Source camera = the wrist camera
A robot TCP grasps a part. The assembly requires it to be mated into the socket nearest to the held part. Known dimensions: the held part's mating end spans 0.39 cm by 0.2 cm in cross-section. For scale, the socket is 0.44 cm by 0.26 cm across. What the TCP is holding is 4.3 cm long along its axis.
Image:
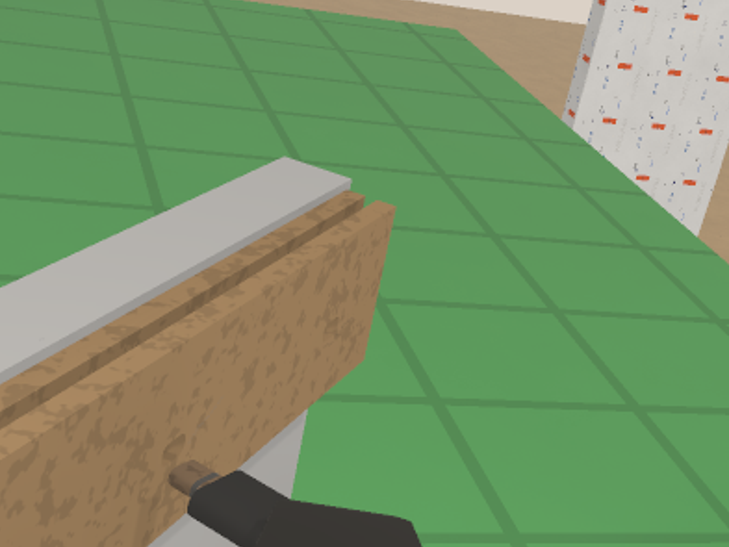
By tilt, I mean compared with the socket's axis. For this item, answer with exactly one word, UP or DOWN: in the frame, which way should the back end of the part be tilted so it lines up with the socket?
UP
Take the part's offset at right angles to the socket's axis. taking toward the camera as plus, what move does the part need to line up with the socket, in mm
-2.9 mm
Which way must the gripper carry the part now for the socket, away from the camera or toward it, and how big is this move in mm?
Away from the camera, 2.9 mm.
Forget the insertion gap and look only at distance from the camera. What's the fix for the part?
Move it away from the camera.
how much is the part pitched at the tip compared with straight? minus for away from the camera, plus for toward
-10°
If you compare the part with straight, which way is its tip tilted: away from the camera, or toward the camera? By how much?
Away from the camera, 10 degrees
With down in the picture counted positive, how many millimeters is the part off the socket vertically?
1.7 mm
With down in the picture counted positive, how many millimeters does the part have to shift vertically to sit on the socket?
-1.7 mm
